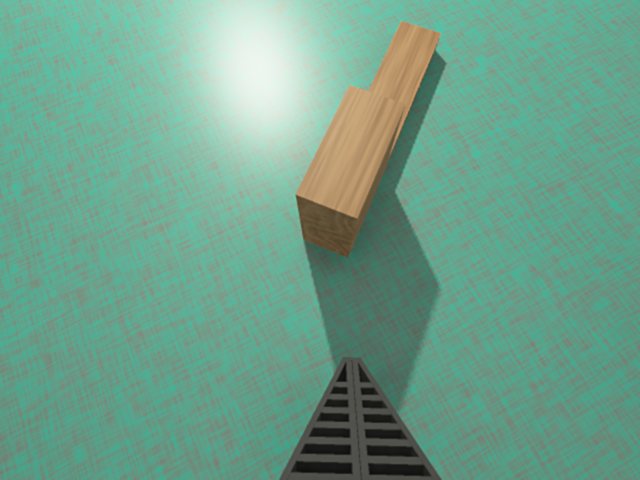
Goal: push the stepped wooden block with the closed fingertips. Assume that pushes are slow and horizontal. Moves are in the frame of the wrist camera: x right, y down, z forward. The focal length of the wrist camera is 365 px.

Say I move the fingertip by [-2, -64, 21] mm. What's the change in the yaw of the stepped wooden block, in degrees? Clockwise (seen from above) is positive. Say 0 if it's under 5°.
0

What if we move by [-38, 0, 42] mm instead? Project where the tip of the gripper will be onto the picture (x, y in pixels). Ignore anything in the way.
[264, 337]
